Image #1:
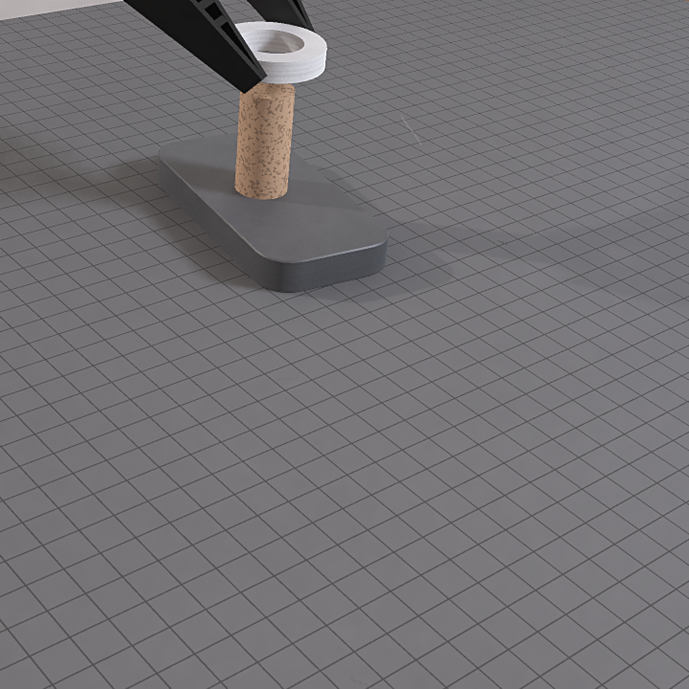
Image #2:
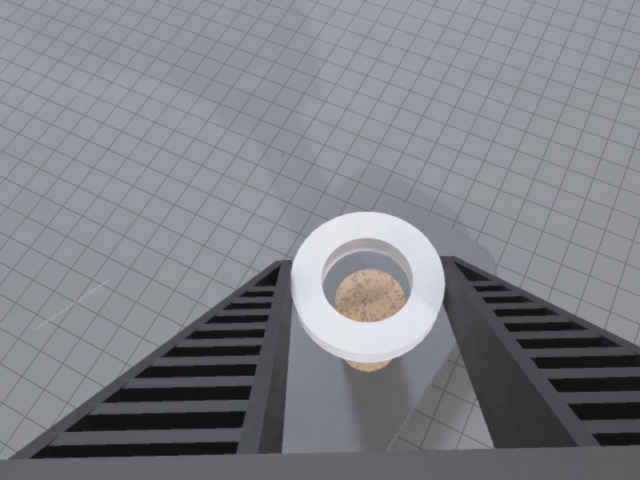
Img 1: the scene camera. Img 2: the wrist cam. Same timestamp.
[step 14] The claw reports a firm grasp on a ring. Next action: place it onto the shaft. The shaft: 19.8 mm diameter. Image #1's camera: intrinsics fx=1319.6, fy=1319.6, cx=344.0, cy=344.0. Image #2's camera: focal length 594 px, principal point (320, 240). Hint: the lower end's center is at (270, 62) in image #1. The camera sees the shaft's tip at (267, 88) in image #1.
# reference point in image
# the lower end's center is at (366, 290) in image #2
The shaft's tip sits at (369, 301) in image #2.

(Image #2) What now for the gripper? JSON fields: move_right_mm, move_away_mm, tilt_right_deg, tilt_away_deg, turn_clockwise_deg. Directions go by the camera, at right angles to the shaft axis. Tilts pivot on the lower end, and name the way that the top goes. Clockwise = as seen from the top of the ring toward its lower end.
{"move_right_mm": 1.1, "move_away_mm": 0.4, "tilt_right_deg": 0, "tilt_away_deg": 0, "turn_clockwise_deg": 0}
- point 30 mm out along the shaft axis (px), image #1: (273, 7)
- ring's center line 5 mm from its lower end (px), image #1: (270, 49)
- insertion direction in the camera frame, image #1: [-0.10, 0.84, 0.54]
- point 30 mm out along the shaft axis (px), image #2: (372, 256)
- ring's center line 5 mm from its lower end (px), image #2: (366, 283)
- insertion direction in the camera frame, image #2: [0.05, 0.45, 0.89]
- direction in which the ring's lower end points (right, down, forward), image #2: [0.05, 0.45, 0.89]
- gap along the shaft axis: 9.2 mm
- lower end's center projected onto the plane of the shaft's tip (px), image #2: (365, 302)
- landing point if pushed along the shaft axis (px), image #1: (268, 86)
